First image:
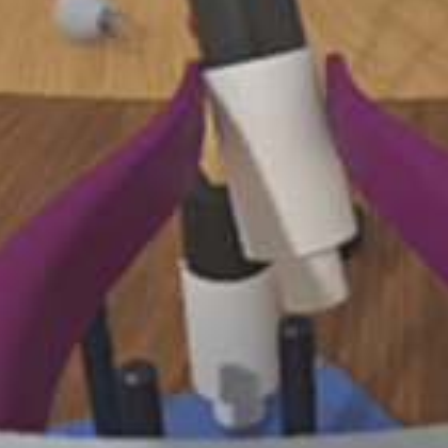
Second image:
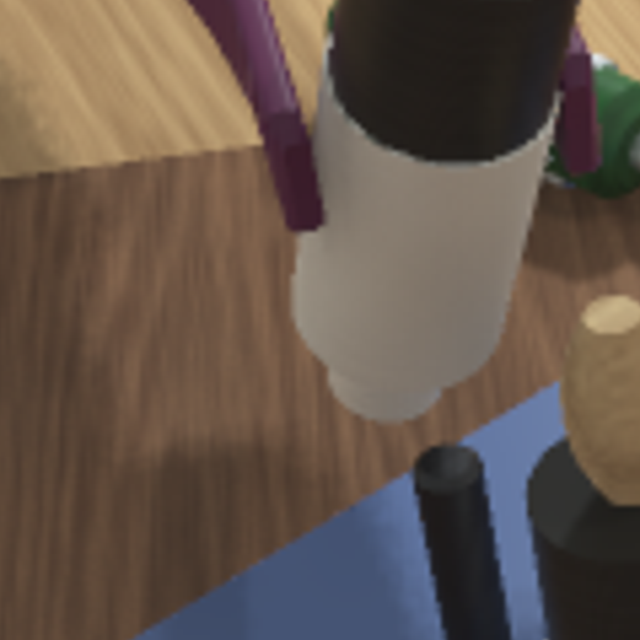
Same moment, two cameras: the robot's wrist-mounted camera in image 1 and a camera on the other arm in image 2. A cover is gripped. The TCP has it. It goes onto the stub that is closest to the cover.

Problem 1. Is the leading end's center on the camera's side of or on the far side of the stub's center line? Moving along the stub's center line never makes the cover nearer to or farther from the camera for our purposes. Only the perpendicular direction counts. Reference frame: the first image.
camera's side
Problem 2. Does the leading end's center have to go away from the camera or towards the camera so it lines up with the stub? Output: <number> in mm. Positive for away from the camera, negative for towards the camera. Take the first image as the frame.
5
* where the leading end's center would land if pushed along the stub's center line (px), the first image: [317, 336]
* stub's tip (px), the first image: [295, 321]
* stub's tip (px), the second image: [445, 460]
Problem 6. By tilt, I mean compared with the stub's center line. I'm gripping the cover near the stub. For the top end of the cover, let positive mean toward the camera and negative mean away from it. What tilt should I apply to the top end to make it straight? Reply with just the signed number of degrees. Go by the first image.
18
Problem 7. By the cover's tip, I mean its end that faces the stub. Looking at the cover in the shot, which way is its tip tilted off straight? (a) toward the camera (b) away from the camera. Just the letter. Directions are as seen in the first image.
a
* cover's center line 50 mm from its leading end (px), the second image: [451, 33]
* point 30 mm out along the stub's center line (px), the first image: [290, 182]
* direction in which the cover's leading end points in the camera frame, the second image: [-0.29, 0.52, 0.80]
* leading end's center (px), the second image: [385, 375]
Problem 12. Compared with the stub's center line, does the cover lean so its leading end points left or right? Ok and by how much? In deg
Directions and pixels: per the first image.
right, 11°
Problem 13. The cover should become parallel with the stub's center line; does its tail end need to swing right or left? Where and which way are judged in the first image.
right
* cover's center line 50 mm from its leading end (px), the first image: [249, 30]
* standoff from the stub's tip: 8 mm
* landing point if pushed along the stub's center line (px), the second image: [397, 435]
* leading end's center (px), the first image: [316, 301]
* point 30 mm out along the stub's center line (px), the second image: [401, 218]
